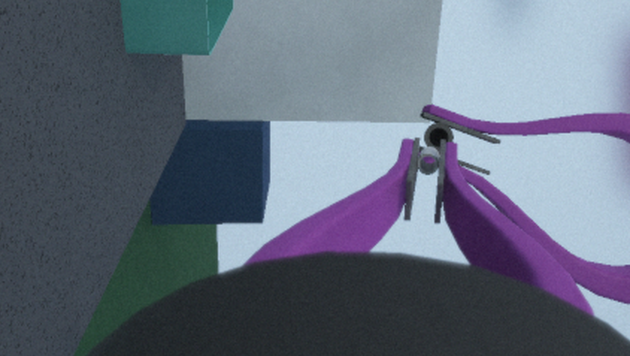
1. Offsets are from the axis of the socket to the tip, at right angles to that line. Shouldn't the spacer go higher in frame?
Yes

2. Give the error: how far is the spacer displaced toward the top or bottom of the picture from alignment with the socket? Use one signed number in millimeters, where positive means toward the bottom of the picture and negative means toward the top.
+6.2 mm

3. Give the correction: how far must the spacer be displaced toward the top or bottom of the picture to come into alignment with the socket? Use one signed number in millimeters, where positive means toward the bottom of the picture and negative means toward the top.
-6.2 mm

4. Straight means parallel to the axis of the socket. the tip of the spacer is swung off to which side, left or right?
right

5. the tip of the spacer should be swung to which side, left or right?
left

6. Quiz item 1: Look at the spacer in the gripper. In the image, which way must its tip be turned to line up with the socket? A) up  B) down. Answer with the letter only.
B

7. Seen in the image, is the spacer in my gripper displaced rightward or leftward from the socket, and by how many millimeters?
Leftward, 3.5 mm

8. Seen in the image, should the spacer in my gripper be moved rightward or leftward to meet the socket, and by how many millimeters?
Rightward, 3.5 mm

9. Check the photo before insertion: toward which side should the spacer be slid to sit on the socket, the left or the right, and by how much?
The right, 3.5 mm
